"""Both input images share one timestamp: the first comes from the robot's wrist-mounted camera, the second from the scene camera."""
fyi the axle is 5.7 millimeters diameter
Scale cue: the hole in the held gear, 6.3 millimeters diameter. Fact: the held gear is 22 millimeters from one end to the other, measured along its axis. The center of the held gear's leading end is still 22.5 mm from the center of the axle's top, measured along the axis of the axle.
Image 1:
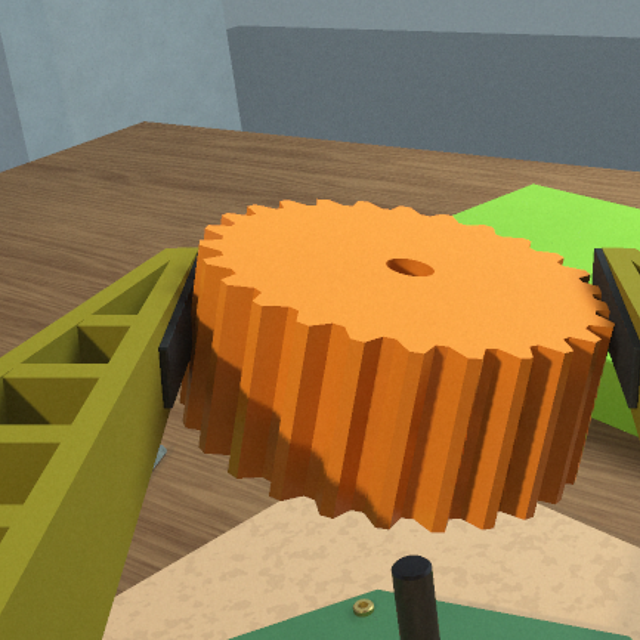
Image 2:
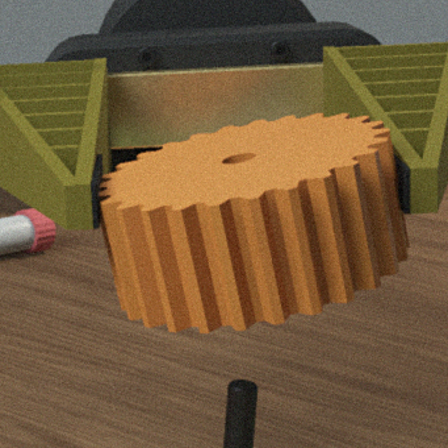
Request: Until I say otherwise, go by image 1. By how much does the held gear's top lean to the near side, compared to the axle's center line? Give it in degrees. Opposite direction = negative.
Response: -1
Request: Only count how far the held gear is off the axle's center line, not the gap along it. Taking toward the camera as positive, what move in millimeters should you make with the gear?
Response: 1.6 mm
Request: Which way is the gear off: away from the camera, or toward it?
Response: away
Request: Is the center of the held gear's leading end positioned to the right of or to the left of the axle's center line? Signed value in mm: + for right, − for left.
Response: -1.6
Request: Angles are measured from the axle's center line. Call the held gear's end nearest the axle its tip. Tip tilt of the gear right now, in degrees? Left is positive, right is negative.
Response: +16°
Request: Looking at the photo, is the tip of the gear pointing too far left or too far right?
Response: It's pointing too far left.
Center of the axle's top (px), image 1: x=411, y=565
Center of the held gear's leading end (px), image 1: x=381, y=418
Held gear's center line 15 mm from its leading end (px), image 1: x=400, y=315
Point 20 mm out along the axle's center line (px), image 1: x=396, y=440
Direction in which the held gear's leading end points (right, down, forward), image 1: [-0.17, 0.93, 0.32]
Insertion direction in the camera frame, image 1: [0.10, 0.93, 0.36]
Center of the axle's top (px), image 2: x=243, y=384
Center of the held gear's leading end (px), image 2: x=262, y=272
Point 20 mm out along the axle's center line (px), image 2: x=251, y=282
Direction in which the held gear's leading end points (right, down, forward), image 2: [0.22, 0.93, 0.29]
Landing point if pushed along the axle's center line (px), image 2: x=253, y=387
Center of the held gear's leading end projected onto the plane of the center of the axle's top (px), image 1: x=399, y=560
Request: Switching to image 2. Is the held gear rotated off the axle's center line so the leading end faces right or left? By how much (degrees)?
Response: 16° right
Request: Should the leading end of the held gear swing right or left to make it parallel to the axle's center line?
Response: Left
